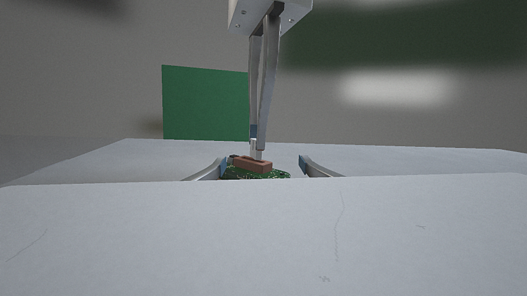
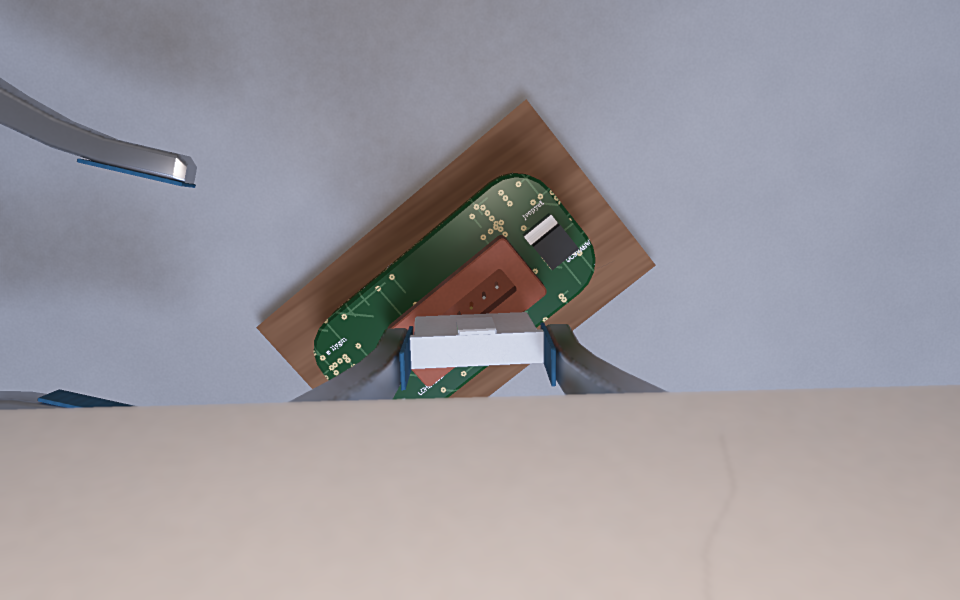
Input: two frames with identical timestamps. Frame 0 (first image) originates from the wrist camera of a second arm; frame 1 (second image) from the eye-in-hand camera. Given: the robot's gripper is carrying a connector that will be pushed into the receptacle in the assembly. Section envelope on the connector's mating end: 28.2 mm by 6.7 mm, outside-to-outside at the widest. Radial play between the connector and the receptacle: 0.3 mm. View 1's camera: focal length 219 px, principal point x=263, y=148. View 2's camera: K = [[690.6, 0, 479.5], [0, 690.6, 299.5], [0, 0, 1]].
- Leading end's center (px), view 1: x=255, y=157
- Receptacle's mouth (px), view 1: x=252, y=159
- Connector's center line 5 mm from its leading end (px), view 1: x=255, y=153
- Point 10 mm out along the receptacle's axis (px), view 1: x=253, y=150
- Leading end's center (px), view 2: x=471, y=327
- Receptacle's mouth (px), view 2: x=464, y=314
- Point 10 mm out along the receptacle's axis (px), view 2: x=464, y=323
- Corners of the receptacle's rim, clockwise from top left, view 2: x=411, y=338, x=499, y=267, x=518, y=289, x=430, y=360
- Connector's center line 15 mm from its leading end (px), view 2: x=476, y=344
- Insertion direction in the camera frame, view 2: [0.00, -0.20, 0.98]
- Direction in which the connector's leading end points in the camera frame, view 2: [-0.08, -0.23, 0.97]
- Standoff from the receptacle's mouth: 2 mm
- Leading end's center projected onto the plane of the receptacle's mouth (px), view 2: x=471, y=325
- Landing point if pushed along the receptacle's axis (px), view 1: x=255, y=159
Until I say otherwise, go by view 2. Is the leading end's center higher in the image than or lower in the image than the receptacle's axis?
Lower
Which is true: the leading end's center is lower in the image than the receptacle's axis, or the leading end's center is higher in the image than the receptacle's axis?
Lower
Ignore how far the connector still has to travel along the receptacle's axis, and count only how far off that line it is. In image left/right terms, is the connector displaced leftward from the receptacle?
No
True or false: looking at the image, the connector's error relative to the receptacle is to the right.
True
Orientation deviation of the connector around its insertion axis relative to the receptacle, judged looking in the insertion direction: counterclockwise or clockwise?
clockwise
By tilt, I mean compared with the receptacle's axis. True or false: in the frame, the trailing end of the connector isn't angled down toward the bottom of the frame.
False
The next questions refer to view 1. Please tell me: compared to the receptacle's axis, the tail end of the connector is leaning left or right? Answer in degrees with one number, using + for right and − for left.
1
